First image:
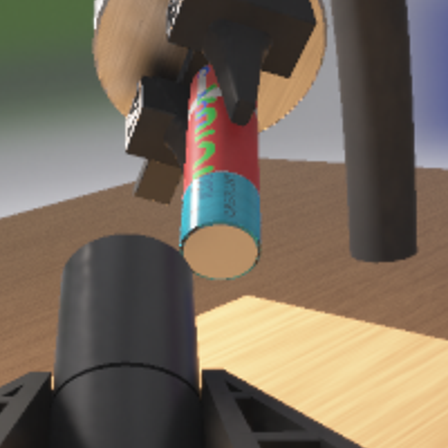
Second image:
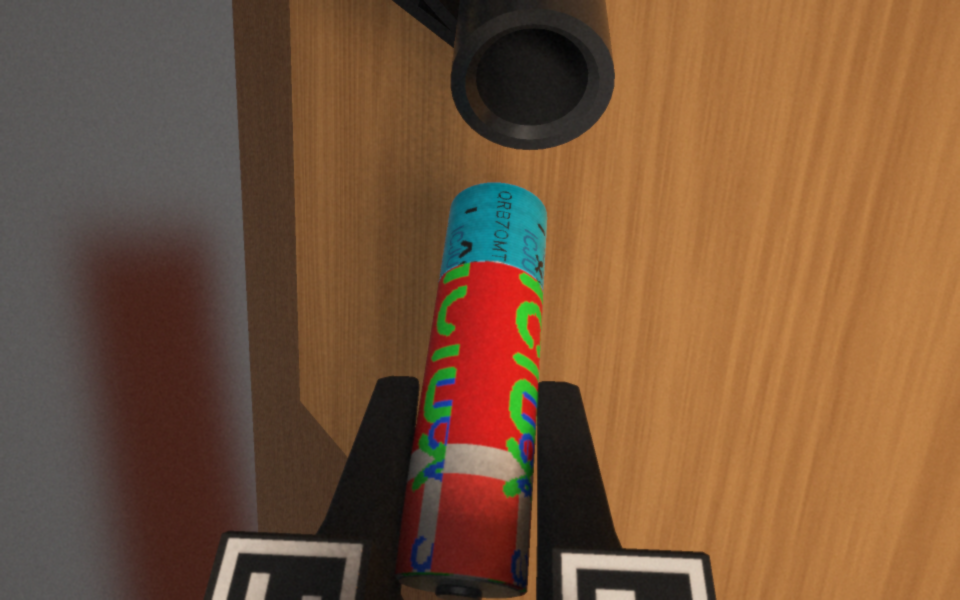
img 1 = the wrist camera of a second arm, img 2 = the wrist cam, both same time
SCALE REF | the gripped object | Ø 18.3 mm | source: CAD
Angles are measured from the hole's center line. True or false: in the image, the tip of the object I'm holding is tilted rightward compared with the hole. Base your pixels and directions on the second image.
True
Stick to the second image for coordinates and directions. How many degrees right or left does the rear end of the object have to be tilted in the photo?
3° right.
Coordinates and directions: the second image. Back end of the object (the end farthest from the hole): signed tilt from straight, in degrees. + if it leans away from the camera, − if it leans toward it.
4°
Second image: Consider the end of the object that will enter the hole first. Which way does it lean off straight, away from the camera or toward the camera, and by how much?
Toward the camera, 4°
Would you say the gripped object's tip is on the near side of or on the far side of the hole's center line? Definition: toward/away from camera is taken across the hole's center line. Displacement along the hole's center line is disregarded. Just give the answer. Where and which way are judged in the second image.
Far side
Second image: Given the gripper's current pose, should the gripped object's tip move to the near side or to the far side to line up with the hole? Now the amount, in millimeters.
Near side, 20.0 mm
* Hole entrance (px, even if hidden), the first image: (127, 283)
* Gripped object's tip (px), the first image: (220, 252)
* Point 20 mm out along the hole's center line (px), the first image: (127, 223)
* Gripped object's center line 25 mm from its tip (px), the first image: (221, 182)
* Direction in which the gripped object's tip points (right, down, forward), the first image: [-0.08, 0.74, -0.67]
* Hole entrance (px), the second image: (531, 86)
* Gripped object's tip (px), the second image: (498, 214)
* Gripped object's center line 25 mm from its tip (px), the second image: (486, 329)
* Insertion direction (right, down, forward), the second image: [0.05, -0.81, 0.59]
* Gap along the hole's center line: 11.2 mm
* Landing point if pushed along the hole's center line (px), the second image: (500, 173)
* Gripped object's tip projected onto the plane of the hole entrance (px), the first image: (223, 287)
